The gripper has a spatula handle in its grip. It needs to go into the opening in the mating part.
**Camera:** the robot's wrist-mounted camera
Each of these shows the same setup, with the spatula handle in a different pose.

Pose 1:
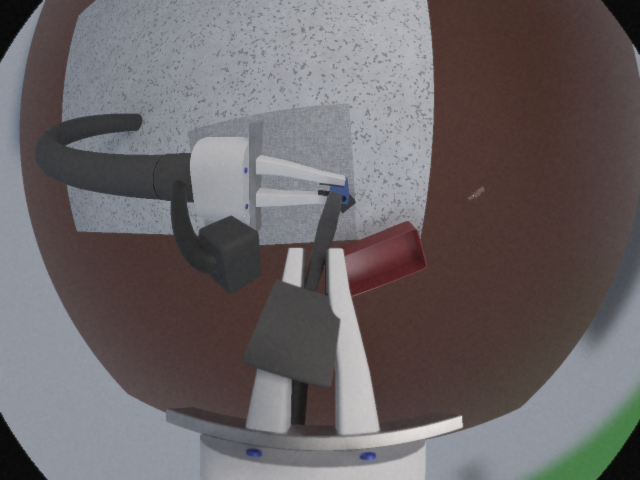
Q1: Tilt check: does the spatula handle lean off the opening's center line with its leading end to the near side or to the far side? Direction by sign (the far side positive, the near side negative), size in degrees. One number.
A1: -0.5
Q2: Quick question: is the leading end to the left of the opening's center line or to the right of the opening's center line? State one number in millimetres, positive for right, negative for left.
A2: -2
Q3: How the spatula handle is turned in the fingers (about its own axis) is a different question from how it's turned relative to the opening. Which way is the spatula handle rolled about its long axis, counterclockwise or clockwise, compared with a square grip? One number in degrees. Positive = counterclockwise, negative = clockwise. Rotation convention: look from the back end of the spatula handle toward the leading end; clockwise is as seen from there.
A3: -15.3
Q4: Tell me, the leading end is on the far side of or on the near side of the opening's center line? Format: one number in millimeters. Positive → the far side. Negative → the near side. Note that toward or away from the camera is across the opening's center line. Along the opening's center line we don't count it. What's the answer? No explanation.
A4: -6
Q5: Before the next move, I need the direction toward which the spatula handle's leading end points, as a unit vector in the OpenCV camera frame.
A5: [0.16, -0.55, 0.82]
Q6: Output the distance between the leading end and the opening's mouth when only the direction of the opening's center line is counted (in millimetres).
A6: 5 mm

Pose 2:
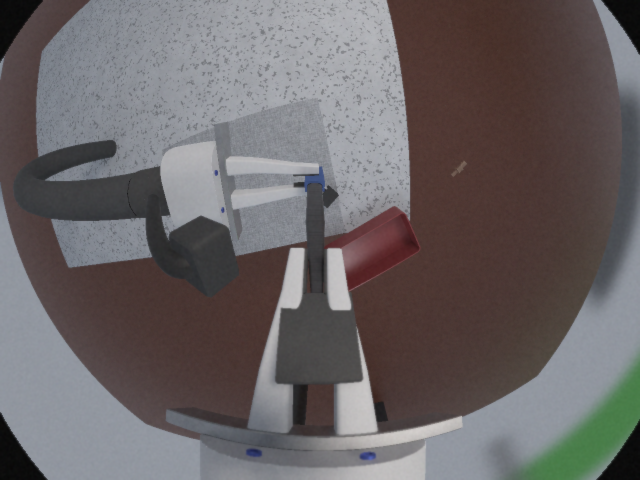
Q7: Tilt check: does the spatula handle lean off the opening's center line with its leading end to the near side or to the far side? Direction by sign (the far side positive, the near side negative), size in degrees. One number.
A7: -6.0
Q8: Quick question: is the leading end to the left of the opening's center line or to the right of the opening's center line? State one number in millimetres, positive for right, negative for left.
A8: 0
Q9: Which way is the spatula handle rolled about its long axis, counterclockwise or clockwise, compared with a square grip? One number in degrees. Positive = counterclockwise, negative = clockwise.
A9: -0.3
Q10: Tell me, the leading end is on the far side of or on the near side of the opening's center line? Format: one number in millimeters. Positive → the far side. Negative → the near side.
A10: -2
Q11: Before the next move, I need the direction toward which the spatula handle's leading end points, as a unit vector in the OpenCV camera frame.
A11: [-0.04, -0.62, 0.78]
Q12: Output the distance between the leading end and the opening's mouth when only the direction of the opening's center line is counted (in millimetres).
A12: 1 mm

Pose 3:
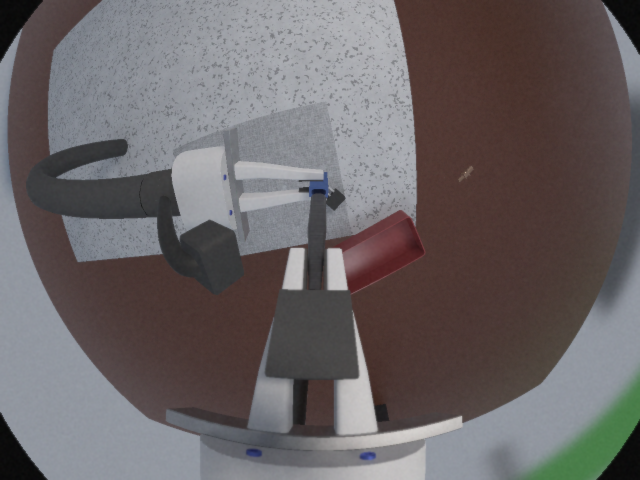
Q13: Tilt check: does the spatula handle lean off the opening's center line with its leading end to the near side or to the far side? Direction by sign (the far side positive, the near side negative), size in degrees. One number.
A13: 0.0
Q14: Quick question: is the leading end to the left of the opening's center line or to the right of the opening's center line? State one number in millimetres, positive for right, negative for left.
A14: 0
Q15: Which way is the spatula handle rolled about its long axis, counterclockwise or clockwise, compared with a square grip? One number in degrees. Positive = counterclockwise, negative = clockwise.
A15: 0.0
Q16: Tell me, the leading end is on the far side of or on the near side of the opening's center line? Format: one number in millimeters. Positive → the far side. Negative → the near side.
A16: 0
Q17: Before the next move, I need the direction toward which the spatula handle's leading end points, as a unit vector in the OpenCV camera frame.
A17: [0.00, -0.54, 0.84]
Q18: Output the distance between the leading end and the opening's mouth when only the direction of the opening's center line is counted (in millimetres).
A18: 7 mm

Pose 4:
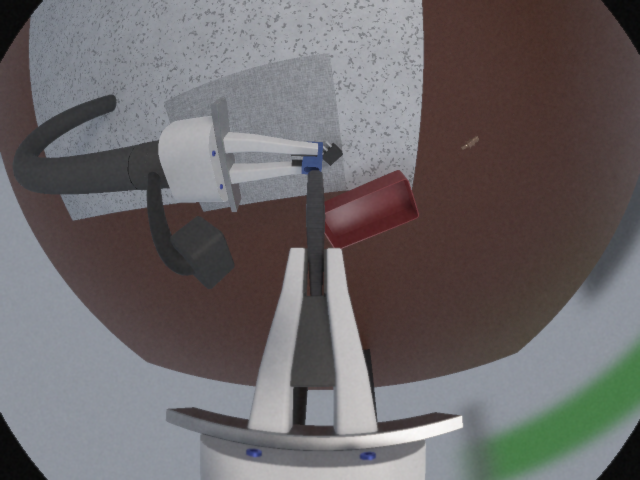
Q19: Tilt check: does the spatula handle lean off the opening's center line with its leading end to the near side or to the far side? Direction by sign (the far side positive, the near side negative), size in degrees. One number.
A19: 1.7
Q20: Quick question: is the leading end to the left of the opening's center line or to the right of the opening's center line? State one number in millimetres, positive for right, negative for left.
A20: 3
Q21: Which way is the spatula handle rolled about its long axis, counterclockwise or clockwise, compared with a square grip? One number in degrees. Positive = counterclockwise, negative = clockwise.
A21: 0.1
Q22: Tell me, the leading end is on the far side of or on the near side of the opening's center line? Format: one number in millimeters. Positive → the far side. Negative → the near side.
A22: -3
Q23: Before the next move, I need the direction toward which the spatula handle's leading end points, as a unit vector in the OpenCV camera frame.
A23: [-0.03, -0.72, 0.69]
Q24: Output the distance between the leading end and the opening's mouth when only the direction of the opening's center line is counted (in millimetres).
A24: 7 mm

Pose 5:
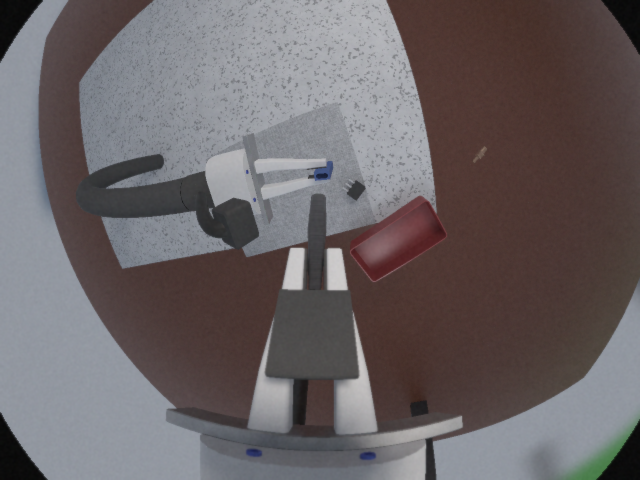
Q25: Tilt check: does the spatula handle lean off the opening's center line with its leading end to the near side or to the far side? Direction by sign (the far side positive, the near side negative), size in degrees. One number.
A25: 2.3
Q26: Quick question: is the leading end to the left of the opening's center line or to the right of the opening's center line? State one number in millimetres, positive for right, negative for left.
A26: 3
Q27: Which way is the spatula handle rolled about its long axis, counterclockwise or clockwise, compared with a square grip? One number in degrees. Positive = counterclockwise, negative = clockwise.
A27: 0.0
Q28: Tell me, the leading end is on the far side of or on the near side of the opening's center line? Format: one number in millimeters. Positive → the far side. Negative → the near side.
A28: -2
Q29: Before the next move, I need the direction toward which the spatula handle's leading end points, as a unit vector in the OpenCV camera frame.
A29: [0.00, -0.54, 0.84]
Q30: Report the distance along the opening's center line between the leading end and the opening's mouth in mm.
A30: Unclear from this far: roughly 49 to 75 mm. A closer look would settle it.

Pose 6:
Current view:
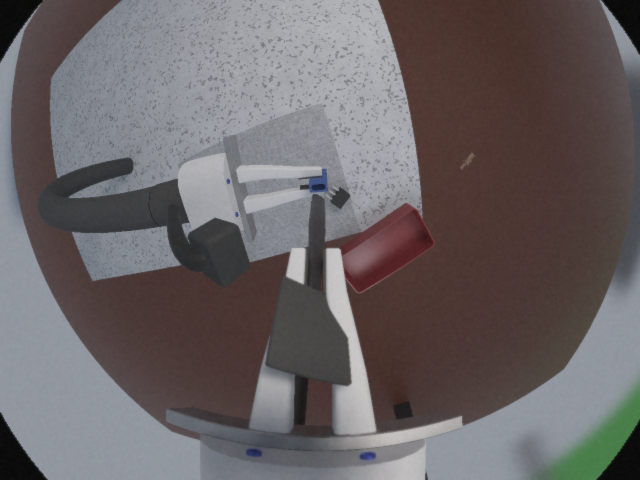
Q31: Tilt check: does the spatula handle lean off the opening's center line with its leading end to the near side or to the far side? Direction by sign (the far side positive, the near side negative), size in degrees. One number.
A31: 0.0
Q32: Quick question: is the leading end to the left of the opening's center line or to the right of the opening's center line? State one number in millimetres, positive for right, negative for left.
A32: 1
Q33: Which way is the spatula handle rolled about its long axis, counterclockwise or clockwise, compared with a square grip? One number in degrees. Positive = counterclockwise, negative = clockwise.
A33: -30.8
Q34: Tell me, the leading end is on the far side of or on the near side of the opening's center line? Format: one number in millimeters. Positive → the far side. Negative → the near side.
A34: 3
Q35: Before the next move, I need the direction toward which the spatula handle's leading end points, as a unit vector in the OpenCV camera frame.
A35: [0.00, -0.52, 0.85]
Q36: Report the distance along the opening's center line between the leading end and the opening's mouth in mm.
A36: Unclear from this far: roughly 11 to 33 mm. A closer look would settle it.

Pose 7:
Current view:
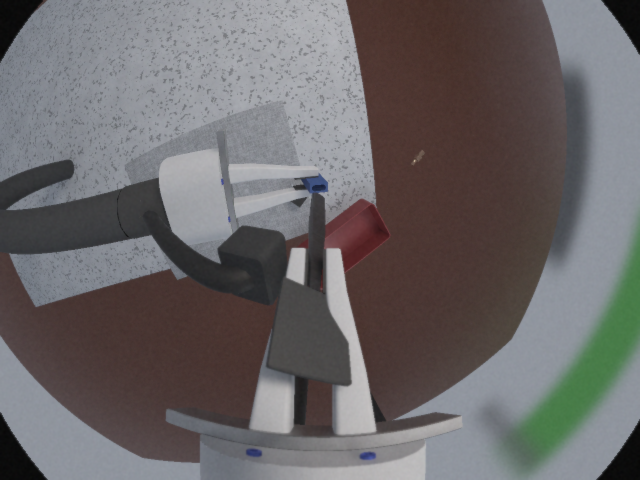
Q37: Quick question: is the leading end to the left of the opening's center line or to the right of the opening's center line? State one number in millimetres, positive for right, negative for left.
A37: -4
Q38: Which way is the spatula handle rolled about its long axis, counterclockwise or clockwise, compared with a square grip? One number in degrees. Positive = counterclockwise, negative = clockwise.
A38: -30.4
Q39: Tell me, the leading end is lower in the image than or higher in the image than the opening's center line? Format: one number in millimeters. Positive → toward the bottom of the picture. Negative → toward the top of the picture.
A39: 1
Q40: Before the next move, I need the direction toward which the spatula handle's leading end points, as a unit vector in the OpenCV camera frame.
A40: [0.00, -0.54, 0.84]
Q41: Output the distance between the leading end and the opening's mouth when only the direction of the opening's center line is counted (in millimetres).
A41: 13 mm

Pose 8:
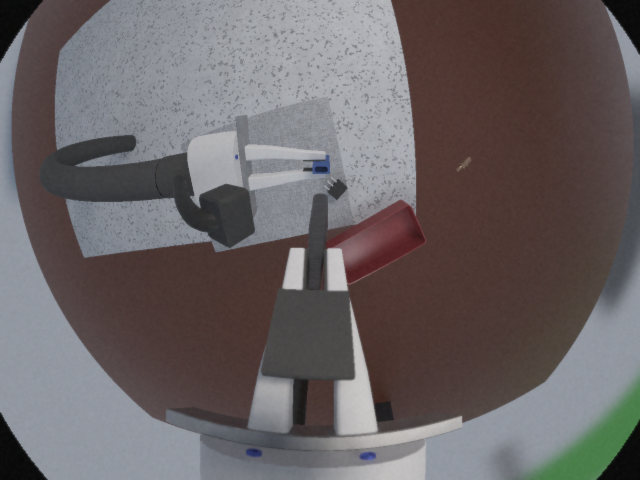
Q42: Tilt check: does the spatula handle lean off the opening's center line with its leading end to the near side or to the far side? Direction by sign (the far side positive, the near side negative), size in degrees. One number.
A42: 0.0
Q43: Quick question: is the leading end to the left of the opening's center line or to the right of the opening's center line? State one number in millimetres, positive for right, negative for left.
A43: 1
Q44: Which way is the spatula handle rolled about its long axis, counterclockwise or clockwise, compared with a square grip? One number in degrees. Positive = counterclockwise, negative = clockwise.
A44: 0.0
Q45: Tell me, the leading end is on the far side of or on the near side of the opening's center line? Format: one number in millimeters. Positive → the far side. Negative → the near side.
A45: 12
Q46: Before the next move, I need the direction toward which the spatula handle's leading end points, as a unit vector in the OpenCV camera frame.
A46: [0.02, -0.54, 0.84]
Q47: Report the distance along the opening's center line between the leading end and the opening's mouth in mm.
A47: Unclear from this far: roughly 30 to 53 mm. A closer look would settle it.
